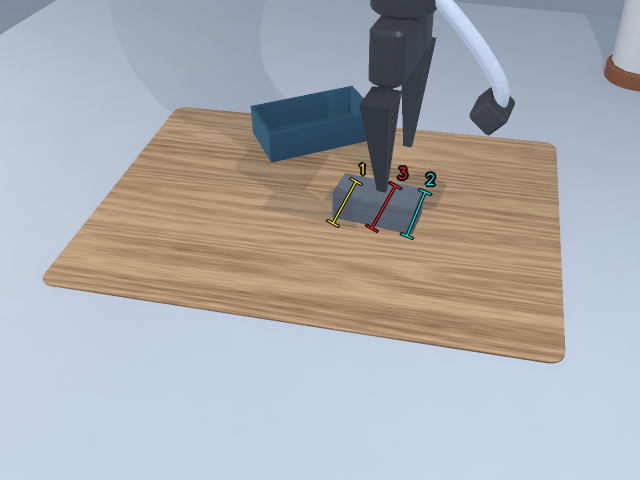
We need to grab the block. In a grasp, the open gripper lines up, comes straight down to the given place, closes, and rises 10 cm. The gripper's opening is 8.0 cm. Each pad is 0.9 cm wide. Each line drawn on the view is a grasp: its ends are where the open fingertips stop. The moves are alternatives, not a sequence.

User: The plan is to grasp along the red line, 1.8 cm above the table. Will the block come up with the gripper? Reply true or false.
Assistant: true

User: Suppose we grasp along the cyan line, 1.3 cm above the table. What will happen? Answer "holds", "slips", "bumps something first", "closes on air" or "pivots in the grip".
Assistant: holds

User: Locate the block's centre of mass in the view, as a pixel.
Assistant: (377, 203)
